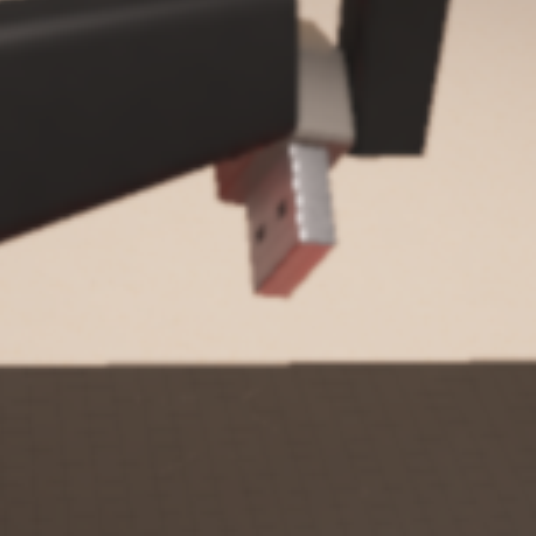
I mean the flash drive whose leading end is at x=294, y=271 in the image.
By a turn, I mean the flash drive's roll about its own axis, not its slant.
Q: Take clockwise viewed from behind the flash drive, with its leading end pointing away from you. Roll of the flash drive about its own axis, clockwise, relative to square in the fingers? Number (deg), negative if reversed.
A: -11.9
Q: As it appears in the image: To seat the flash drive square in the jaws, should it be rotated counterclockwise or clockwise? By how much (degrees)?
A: Counterclockwise, 11.9 degrees
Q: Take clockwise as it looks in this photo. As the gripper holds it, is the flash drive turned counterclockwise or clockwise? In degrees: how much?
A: Clockwise, 11.9 degrees
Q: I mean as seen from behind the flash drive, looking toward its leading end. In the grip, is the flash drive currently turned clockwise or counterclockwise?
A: Counterclockwise
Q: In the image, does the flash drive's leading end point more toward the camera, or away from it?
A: Toward
